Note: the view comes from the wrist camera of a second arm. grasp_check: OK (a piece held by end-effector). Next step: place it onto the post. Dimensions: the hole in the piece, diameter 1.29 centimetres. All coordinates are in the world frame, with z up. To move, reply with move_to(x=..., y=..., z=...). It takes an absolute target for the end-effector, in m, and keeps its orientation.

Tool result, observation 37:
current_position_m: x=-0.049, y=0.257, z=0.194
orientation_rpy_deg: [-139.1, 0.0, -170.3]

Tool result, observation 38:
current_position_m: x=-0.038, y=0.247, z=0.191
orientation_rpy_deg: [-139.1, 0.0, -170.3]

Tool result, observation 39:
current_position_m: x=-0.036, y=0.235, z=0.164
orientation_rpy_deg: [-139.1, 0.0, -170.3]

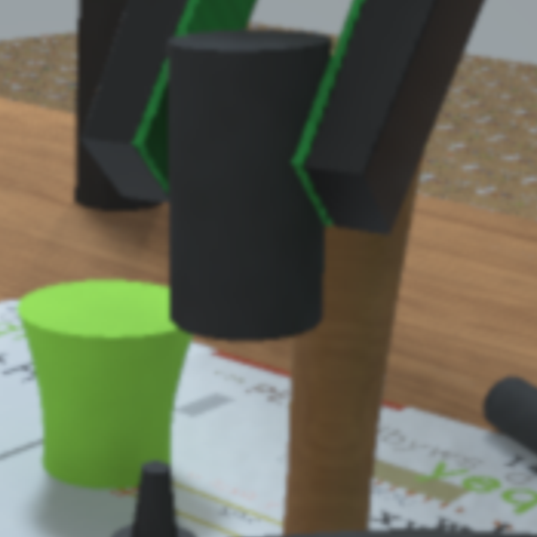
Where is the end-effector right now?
x=-0.036, y=0.235, z=0.164
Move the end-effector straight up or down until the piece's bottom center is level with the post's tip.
move_to(x=-0.036, y=0.235, z=0.146)
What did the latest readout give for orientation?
[-139.1, 0.0, -170.3]
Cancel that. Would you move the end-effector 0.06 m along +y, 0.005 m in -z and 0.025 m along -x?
move_to(x=-0.061, y=0.295, z=0.159)
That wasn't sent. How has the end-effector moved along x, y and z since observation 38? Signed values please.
x=0.002, y=-0.012, z=-0.027
